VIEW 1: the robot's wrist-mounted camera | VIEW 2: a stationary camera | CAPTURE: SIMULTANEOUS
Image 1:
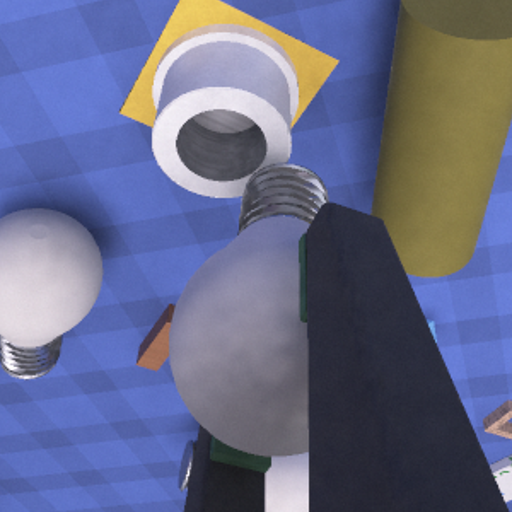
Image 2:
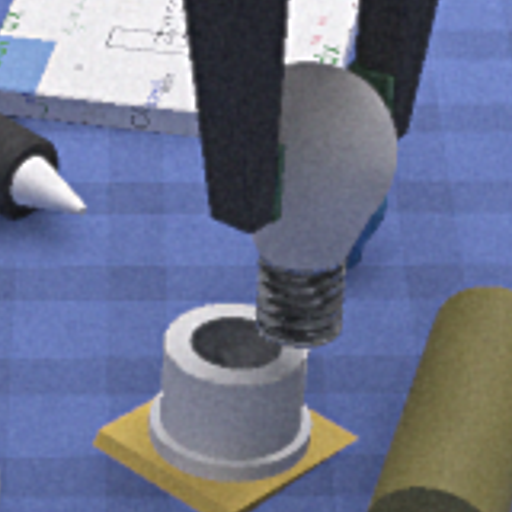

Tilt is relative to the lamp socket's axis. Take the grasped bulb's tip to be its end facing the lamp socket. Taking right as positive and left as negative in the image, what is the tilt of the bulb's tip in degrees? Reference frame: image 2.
2°
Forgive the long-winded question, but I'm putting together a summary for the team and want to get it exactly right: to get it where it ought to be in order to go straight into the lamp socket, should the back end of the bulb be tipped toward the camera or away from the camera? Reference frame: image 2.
Toward
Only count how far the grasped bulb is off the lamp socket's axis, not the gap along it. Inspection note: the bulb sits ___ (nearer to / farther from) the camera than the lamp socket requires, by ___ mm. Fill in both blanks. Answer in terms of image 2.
Nearer to, 7 mm
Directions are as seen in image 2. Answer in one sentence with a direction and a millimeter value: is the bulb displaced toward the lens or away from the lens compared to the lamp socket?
It is displaced 7 mm toward the lens.
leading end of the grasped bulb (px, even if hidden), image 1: (285, 196)
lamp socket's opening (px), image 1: (221, 146)
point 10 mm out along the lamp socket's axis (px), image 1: (218, 178)
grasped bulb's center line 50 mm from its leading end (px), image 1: (272, 412)
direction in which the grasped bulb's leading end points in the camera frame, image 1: [0.03, -0.55, 0.84]
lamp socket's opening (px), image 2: (236, 342)
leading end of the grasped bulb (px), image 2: (298, 328)
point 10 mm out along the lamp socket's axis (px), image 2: (239, 299)
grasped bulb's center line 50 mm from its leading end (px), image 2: (311, 86)
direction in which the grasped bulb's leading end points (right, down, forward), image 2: [-0.05, 0.84, 0.54]
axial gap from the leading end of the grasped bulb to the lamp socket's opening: 9 mm
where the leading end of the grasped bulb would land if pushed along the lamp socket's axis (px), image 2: (295, 368)
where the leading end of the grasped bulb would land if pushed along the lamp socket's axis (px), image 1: (285, 165)
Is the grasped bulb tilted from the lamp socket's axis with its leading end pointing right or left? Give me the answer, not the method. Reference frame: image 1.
right
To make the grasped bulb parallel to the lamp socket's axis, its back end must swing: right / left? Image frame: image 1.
right
